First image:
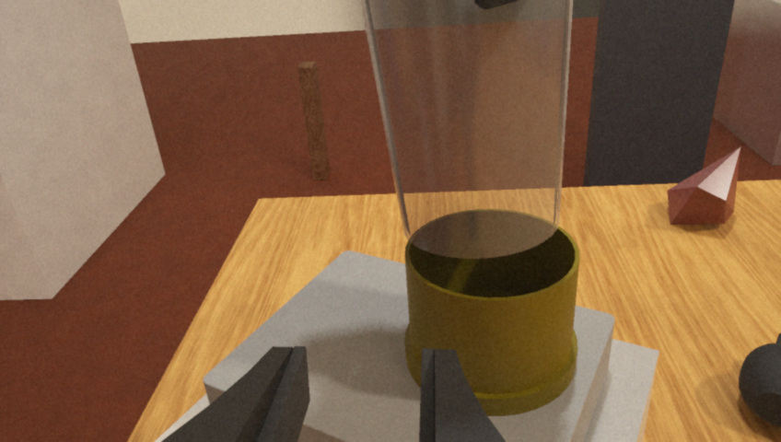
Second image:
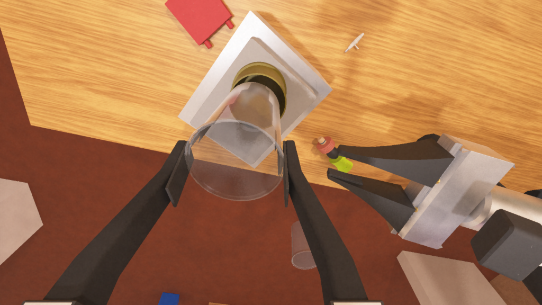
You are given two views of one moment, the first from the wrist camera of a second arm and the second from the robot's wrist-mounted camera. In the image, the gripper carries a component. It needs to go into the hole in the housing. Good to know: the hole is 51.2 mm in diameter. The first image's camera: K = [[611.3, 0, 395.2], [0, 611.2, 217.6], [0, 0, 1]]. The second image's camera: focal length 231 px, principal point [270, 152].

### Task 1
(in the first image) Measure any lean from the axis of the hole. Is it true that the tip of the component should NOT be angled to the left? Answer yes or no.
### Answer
no
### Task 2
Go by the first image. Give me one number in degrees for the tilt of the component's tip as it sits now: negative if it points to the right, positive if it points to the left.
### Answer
-3°
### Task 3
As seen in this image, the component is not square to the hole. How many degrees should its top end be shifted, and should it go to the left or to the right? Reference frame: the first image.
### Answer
3 degrees, to the right
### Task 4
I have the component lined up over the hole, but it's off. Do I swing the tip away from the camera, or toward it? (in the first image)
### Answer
Away from the camera.
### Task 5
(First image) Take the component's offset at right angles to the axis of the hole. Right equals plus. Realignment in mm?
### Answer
3 mm
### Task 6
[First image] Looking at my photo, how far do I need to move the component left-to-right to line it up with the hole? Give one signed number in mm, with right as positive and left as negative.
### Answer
+3 mm
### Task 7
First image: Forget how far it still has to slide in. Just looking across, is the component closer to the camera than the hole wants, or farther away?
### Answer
farther away
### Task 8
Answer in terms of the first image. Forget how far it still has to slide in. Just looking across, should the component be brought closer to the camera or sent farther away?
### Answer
closer
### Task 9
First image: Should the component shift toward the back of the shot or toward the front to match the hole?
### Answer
Toward the front
